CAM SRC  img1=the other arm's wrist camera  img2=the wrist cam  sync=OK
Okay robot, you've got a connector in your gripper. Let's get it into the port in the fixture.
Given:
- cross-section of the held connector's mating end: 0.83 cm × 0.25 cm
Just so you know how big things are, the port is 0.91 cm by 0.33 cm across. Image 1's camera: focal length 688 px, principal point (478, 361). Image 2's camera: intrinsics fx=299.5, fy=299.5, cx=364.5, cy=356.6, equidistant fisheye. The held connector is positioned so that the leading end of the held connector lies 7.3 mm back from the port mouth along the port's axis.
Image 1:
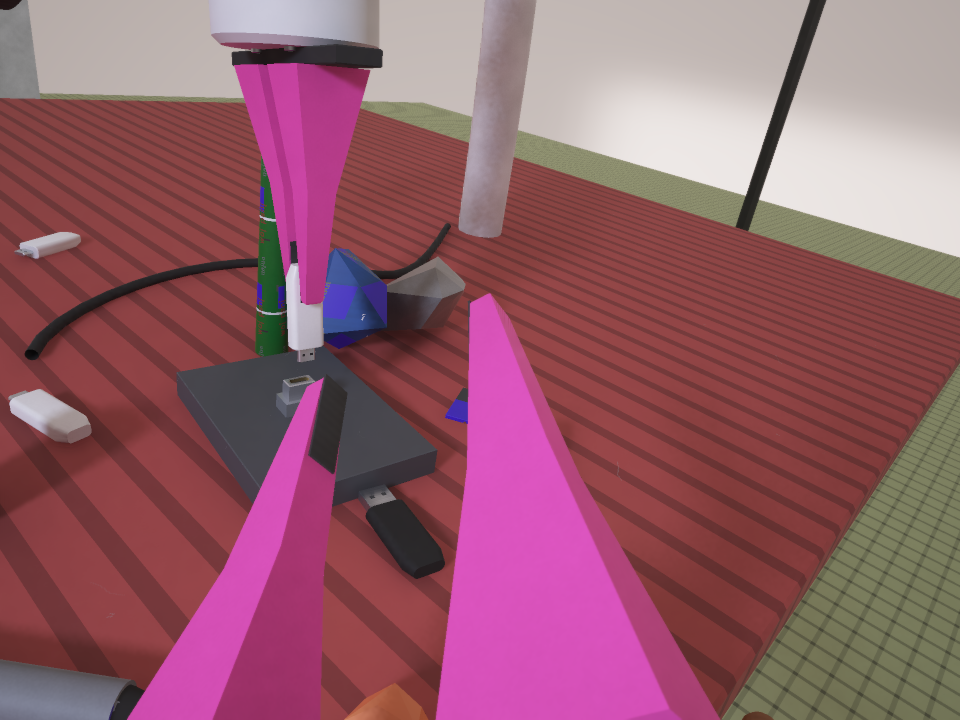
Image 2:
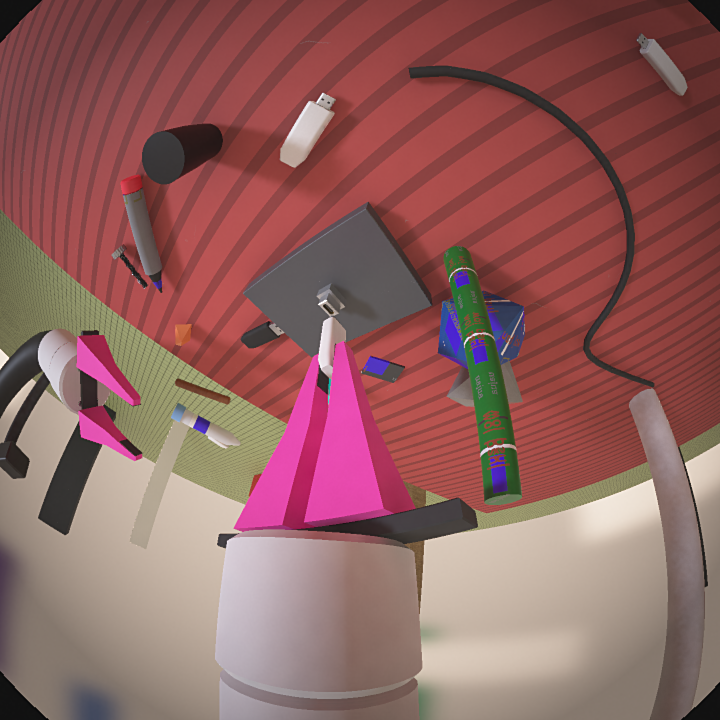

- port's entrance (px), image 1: (299, 380)
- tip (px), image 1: (306, 360)
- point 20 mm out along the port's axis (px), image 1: (300, 340)
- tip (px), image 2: (335, 319)
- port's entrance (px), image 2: (328, 309)
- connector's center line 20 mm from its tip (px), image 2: (333, 341)
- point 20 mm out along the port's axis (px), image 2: (321, 331)
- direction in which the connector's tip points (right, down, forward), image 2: [-0.02, -0.68, 0.73]
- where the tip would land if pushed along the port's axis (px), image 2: (337, 312)
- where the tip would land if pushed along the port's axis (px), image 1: (305, 374)
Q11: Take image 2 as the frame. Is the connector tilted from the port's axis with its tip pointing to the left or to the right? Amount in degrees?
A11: 6° left
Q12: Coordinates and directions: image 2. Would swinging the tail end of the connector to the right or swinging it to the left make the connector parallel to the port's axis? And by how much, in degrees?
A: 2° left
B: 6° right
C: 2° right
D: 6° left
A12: D
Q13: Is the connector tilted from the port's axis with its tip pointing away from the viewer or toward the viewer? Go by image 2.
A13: away
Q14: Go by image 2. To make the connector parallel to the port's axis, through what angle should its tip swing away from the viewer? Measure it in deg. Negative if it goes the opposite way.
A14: -7
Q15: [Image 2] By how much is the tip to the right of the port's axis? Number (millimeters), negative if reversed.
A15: +6
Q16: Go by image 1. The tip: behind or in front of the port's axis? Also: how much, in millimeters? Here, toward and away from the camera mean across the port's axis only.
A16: 5 mm behind
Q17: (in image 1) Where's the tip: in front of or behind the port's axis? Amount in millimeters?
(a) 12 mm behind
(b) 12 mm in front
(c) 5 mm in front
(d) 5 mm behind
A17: d
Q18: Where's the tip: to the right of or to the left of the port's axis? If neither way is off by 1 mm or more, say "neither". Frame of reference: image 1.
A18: right
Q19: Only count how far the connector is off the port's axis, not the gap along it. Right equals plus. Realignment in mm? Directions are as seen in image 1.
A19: -3 mm
